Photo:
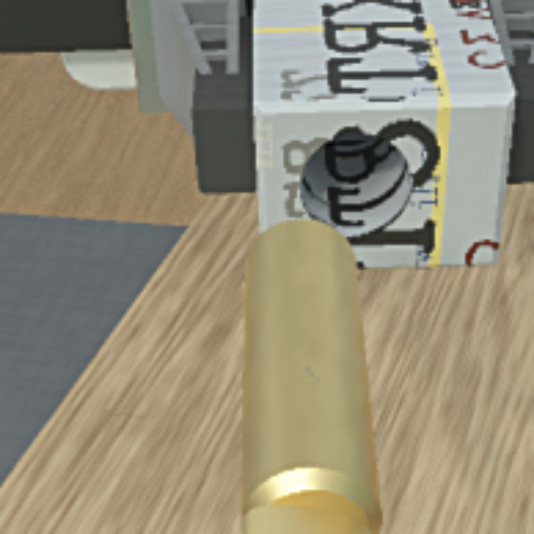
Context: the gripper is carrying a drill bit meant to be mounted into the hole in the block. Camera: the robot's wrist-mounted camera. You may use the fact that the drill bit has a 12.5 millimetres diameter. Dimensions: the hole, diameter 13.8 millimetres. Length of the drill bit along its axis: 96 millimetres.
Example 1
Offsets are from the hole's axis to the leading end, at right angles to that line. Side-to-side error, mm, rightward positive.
-7.1 mm

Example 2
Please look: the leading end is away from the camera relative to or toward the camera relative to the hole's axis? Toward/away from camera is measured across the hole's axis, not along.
Toward

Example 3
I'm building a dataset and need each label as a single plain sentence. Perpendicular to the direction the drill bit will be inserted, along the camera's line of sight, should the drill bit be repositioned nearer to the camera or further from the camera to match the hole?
It should be repositioned further from the camera.

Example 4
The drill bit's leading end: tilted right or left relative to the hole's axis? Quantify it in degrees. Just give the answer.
0.0°
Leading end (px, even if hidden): (300,263)
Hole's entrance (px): (356,186)
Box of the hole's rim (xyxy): [299, 133, 412, 236]
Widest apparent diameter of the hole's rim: 113 px
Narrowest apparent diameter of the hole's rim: 103 px
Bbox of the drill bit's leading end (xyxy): [256, 223, 344, 301]
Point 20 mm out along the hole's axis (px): (365,276)
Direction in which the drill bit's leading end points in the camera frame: [-0.02, -0.71, 0.70]
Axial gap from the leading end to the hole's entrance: 17.6 mm
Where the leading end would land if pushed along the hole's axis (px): (297,185)
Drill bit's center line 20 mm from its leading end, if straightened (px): (305,371)
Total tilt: 0.0°
